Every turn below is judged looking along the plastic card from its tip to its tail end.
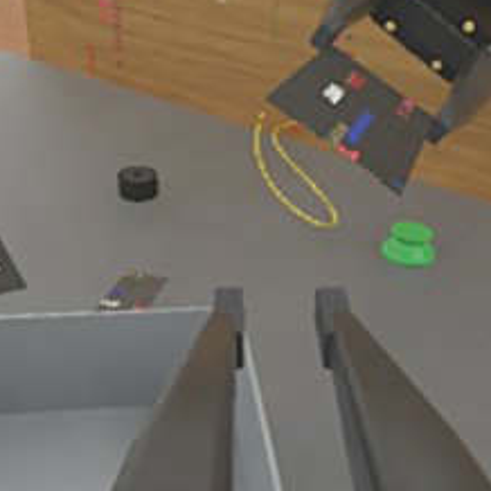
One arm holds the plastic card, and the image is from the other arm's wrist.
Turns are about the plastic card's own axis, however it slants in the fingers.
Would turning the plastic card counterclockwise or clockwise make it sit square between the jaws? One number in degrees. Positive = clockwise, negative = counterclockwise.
+3
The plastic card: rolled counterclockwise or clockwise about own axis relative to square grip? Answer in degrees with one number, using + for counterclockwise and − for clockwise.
+3
